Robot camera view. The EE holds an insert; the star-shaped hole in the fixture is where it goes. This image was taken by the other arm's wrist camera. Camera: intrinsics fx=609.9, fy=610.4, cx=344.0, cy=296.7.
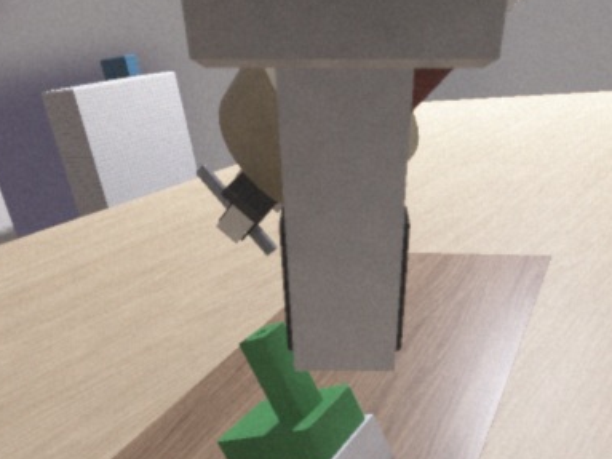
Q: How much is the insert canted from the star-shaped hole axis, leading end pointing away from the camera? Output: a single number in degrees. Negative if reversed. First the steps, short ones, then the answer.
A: If it were straight, the insert would be seen about 86° from end-on
It's seen about 96° from end-on
Its tail end leans 96 - 86 = 10° away from the camera, so its leading end points towards the camera
Final answer: -10
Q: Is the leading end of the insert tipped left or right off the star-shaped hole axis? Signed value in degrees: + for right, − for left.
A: 14
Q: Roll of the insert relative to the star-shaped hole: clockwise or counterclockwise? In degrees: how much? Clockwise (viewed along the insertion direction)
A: Hard to tell from this view: probably between 12° clockwise and 39° counterclockwise. I'd look again from closer, or from another side.
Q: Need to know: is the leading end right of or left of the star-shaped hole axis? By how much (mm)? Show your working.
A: Leading end at (272, 252), star-shaped hole at (260, 332)
Gap along the axis ≈ 32.4 mm
Pushed straight in, it lands at (298, 303)
Its miss has a component of 46.7 px right
Scale that way ≈ 1.86 px/mm
Offset = 46.7 / 1.86 = 25.1 mm
Final answer: Right, 25.1 mm
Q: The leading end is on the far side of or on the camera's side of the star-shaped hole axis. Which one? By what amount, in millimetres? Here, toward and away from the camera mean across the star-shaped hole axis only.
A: Unclear from this view: probably between 13.0 mm to the far side and 32.0 mm to the far side. I'd look again from closer, or from another side.
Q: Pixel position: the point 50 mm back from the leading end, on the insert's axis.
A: (213, 183)
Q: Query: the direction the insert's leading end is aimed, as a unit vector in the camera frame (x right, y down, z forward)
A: [0.65, 0.76, 0.03]
